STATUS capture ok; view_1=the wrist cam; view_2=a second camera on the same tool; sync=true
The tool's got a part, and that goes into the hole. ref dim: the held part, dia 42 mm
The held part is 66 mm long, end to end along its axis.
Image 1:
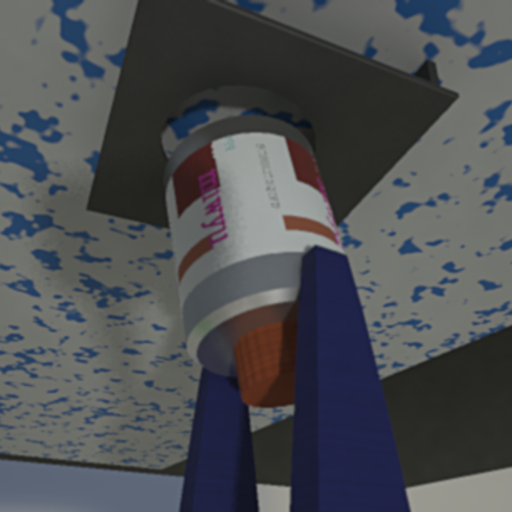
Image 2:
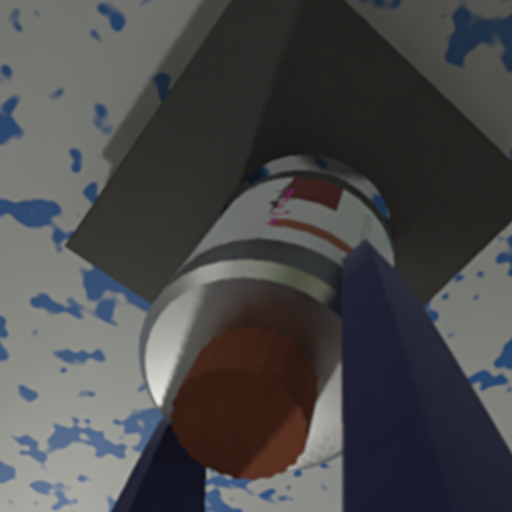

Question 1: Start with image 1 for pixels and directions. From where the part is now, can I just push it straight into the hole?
Not yet. Swing the part's rear end 9.4° left and 3.1° farther from the camera, pivoting on its leading end. Then push it straight in.
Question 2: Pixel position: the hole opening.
x=238, y=148
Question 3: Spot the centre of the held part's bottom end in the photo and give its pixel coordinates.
x=239, y=171
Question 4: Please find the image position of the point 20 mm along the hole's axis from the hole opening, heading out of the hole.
x=238, y=205
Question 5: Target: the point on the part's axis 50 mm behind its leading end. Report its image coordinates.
x=273, y=327
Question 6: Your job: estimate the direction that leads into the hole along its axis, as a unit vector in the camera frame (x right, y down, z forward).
[-0.02, -0.91, 0.42]
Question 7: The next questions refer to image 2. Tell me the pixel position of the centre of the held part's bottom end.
x=305, y=255
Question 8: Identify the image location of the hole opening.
x=304, y=243
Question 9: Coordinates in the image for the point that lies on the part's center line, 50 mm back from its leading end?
x=261, y=368
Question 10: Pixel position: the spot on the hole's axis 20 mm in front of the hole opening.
x=306, y=277
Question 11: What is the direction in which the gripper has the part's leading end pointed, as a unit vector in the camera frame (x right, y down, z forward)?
[0.17, -0.50, 0.85]
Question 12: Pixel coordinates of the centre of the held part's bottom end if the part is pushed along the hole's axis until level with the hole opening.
x=304, y=242
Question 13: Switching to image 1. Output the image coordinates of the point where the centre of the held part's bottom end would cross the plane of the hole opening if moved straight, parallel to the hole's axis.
x=239, y=148
